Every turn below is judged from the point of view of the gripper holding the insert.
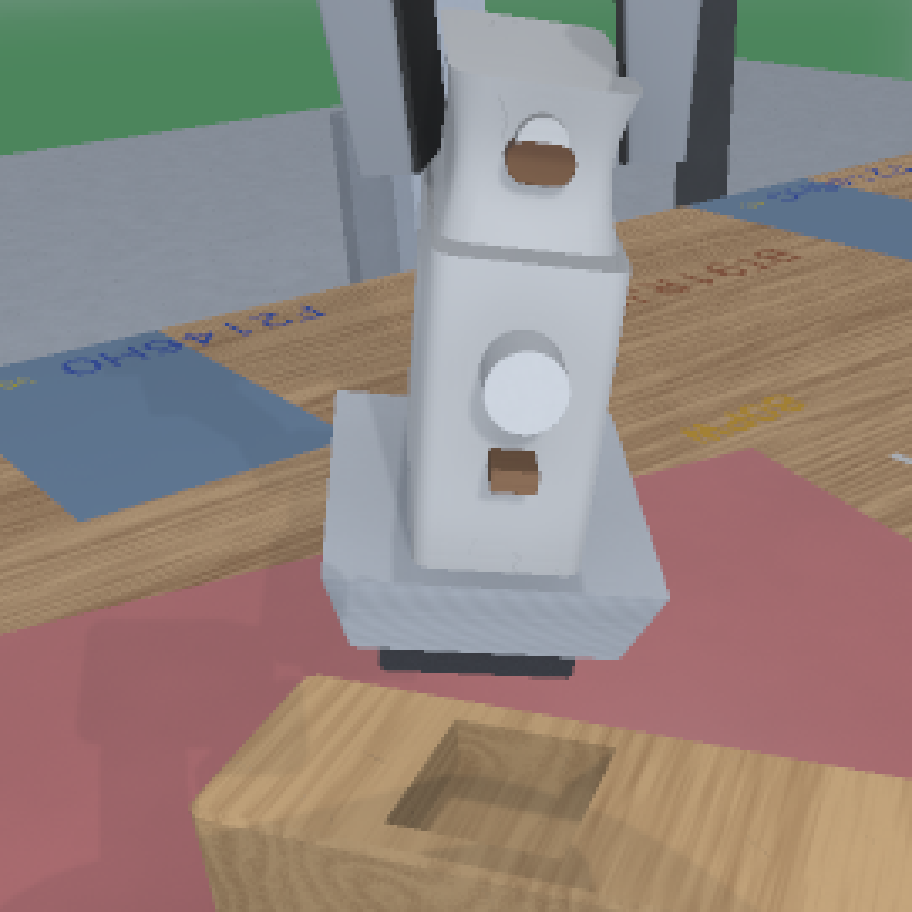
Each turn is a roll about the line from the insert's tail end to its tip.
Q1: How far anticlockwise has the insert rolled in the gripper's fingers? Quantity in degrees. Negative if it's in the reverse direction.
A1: +12
